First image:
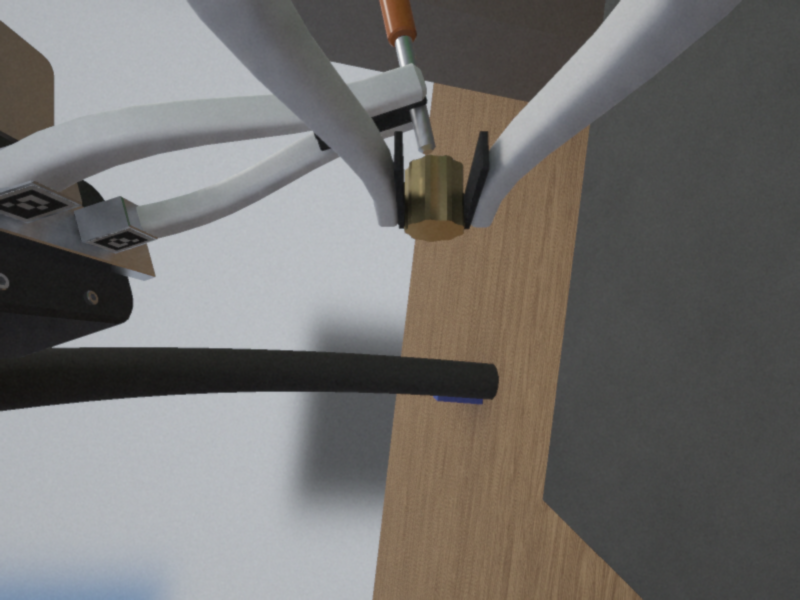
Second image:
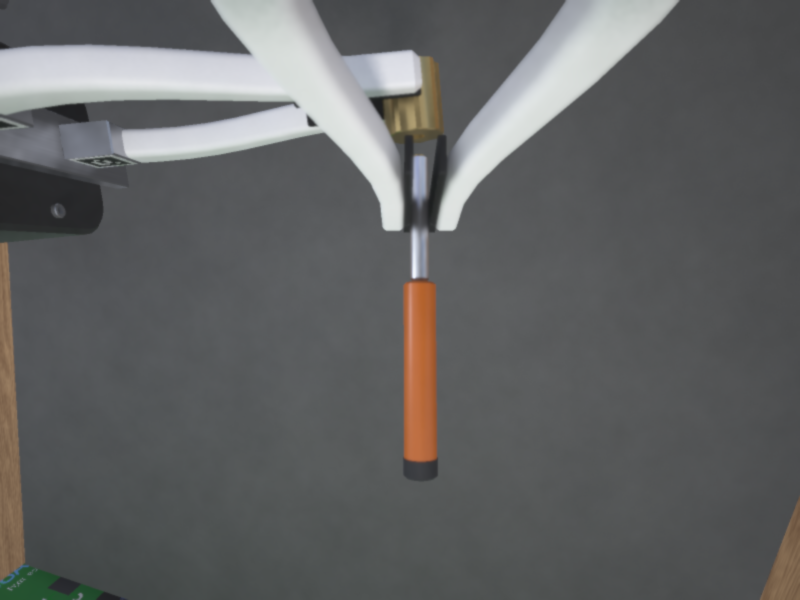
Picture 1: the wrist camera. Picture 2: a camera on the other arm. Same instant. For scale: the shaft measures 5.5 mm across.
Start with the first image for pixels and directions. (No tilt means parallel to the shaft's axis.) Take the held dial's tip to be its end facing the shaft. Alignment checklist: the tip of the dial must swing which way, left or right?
left
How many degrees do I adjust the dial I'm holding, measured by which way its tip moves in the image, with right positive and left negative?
-11°
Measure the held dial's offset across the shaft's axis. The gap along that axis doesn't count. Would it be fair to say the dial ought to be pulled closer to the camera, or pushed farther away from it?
pushed
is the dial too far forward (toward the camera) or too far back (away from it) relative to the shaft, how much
too far forward, 1.1 mm
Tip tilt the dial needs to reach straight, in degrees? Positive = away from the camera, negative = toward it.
-7°
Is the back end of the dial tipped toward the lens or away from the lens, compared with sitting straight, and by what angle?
Toward the lens, 7°
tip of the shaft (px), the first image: [427, 152]
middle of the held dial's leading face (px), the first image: [434, 169]
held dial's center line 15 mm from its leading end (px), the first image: [434, 215]
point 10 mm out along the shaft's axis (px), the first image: [434, 182]
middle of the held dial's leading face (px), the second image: [415, 136]
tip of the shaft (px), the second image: [419, 156]
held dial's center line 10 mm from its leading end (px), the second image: [411, 102]
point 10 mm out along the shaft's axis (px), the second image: [419, 124]
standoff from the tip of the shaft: 0.0063 m
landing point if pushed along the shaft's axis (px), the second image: [415, 157]
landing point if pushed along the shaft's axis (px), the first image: [430, 149]
